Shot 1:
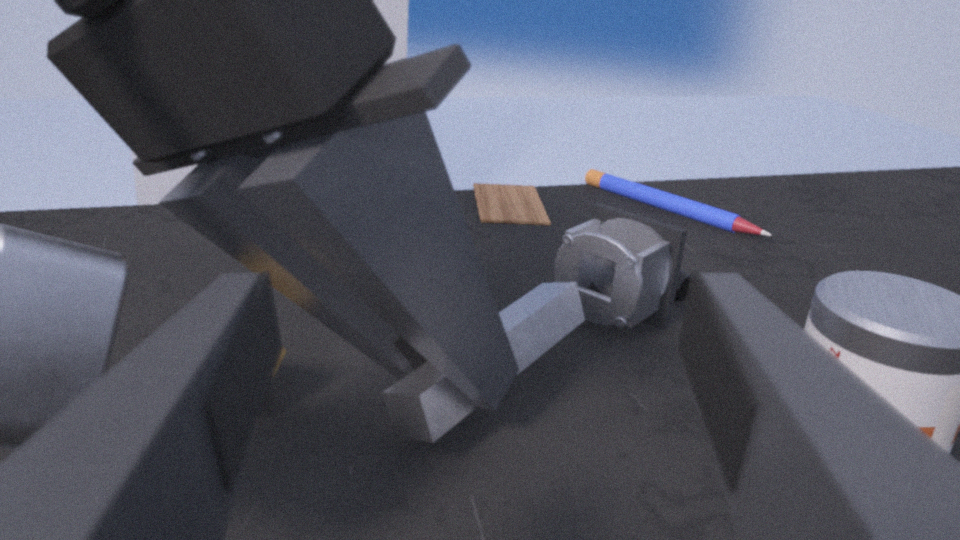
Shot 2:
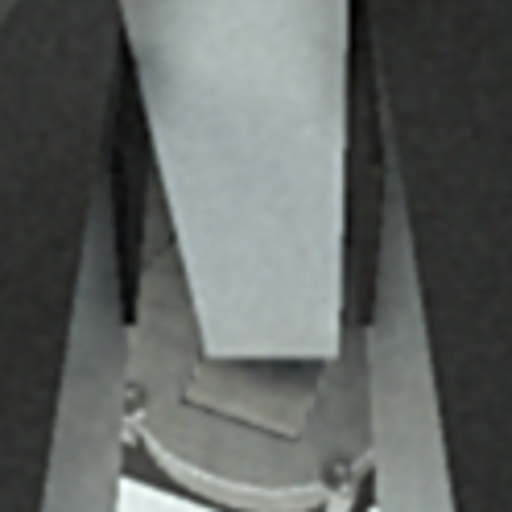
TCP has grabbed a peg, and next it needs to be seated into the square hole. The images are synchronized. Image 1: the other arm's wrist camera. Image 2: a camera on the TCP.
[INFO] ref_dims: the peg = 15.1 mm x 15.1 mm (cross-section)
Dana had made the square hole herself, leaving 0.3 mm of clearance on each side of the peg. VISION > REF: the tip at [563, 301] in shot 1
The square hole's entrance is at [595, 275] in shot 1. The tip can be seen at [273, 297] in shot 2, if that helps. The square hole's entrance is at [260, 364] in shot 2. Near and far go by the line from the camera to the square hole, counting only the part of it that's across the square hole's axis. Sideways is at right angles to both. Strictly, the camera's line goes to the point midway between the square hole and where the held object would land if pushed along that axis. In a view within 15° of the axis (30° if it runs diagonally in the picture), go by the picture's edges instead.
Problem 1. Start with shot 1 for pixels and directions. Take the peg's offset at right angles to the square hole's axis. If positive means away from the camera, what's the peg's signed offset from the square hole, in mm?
+3.0 mm
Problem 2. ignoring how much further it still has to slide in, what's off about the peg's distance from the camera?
it's too far
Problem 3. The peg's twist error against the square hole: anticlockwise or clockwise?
The twist error is anticlockwise.
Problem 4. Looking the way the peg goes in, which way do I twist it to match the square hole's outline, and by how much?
Clockwise, 20°
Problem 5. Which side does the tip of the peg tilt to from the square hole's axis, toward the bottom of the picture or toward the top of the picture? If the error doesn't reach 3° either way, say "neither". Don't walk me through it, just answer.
Up
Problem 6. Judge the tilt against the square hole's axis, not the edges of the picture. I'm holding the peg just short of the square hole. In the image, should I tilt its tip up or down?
Down
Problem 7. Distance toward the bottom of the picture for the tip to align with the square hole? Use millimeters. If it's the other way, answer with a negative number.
-2.8
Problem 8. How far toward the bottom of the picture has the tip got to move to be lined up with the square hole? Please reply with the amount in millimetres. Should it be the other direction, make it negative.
-2.8
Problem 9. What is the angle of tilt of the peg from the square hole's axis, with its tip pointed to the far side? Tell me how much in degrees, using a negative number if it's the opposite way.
0
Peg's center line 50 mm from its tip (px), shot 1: [485, 358]
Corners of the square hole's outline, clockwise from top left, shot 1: [580, 251], [615, 263], [609, 300], [575, 287]
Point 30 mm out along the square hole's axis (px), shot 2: [258, 309]
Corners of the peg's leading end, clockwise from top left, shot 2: [210, 239], [335, 237], [338, 356], [208, 358]
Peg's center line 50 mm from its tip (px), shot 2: [254, 110]
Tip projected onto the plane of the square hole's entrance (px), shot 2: [272, 336]
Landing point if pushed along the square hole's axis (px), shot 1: [593, 285]
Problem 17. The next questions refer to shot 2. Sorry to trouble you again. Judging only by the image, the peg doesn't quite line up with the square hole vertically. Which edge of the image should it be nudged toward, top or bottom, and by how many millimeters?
Bottom, 3.8 mm
